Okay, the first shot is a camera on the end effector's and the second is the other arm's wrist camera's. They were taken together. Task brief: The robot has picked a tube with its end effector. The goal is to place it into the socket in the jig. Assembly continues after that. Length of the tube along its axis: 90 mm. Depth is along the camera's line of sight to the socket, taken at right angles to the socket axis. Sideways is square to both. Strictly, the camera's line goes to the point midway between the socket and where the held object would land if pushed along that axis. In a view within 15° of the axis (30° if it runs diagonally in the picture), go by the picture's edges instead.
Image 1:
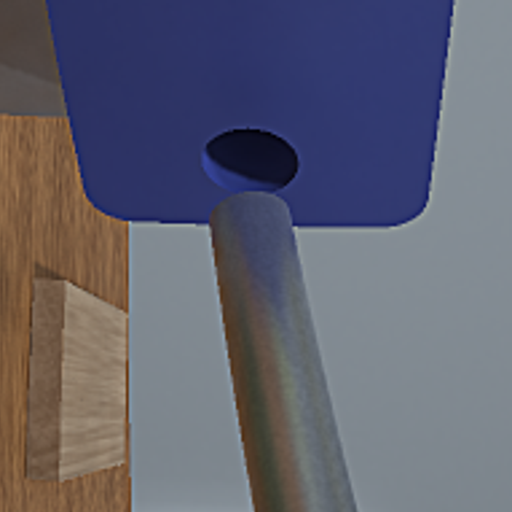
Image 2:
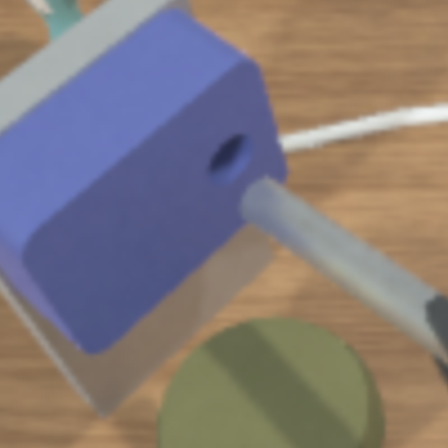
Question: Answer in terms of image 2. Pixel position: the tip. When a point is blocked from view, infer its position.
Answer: (259, 199)
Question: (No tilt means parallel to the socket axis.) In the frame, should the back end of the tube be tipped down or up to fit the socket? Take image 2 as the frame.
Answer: down
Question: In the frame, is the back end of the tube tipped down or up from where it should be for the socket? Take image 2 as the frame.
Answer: up
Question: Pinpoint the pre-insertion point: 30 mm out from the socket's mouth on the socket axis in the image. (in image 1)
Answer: (240, 320)
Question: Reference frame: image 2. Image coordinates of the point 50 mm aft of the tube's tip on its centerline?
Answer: (401, 297)
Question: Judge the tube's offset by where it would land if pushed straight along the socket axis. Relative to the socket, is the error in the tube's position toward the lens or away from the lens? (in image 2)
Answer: Toward the lens
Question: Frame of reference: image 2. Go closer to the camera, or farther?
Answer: Farther.
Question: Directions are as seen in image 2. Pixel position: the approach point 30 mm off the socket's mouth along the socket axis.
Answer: (314, 223)
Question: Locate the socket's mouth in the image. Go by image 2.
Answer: (230, 160)
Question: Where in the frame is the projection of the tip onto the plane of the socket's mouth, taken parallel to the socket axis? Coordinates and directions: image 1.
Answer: (254, 145)
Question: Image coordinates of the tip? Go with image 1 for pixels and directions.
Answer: (249, 219)
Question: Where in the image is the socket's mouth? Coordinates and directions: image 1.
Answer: (250, 162)
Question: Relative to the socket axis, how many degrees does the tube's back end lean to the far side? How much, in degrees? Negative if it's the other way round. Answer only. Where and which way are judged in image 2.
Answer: -10
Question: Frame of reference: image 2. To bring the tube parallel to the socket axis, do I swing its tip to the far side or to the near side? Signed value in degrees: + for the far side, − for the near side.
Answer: -10
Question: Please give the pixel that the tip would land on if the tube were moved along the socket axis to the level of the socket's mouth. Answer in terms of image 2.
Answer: (218, 168)
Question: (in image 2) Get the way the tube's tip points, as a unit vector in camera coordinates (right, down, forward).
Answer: [-0.72, -0.43, 0.54]
